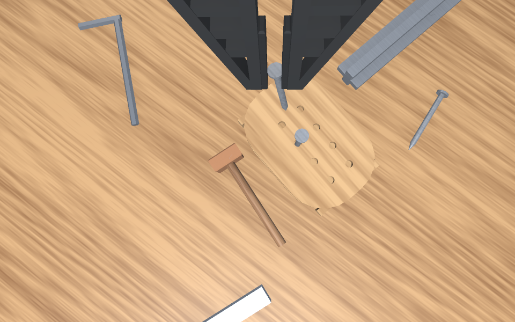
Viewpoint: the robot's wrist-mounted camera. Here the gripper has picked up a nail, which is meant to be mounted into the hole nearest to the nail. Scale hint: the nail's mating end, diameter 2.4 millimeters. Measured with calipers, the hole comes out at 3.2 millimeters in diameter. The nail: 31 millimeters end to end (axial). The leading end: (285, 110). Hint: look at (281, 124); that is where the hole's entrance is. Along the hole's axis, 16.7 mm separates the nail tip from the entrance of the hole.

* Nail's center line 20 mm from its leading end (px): (279, 85)
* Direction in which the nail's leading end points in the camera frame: [0.17, 0.29, 0.94]
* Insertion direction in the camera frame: [0.03, 0.09, 1.00]
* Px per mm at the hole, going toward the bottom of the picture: 2.3
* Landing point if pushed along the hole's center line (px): (284, 118)
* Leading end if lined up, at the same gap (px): (283, 117)

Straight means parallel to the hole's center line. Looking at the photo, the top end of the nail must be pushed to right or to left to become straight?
right

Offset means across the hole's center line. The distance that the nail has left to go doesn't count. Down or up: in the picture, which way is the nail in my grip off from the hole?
up

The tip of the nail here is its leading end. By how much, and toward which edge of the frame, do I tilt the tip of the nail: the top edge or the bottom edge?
12° toward the top edge

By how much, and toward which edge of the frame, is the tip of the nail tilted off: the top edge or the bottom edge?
12° toward the bottom edge
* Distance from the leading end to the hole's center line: 3 mm
